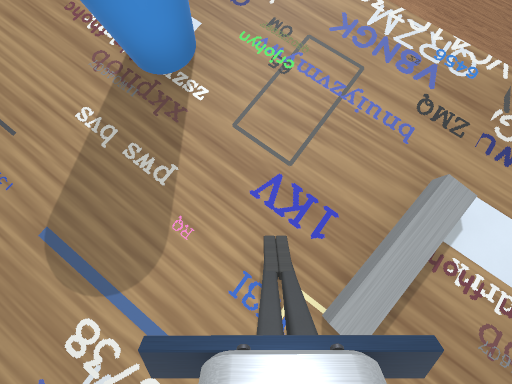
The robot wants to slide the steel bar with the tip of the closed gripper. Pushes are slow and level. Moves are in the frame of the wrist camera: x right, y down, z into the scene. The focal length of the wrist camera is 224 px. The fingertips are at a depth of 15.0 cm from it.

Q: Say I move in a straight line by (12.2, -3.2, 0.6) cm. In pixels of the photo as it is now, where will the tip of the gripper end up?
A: (449, 191)

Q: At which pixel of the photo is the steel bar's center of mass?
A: (399, 255)

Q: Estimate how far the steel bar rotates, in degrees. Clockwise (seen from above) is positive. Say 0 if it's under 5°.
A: 13
